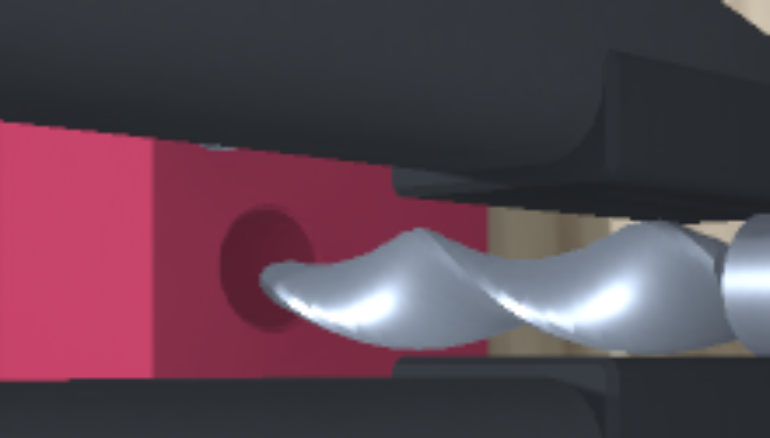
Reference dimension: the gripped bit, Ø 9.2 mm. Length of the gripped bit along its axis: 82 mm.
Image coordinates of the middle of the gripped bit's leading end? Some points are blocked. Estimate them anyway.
(306, 289)
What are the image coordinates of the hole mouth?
(272, 268)
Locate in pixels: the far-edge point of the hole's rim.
(319, 266)
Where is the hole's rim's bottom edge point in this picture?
(276, 327)
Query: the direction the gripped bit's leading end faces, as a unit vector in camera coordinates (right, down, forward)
[-0.79, -0.02, 0.62]
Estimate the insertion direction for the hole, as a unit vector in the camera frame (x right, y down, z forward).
[-0.79, 0.00, 0.61]
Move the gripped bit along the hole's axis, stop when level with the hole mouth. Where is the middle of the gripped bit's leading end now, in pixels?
(293, 290)
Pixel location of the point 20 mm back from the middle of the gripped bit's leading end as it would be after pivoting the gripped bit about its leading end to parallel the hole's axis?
(483, 283)
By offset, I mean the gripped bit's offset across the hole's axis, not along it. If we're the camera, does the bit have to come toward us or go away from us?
toward us
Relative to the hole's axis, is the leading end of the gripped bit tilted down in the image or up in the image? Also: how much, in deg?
1 degree up
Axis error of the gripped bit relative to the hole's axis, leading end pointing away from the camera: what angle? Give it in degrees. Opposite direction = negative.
1
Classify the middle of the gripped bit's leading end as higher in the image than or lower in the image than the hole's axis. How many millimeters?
2 mm lower
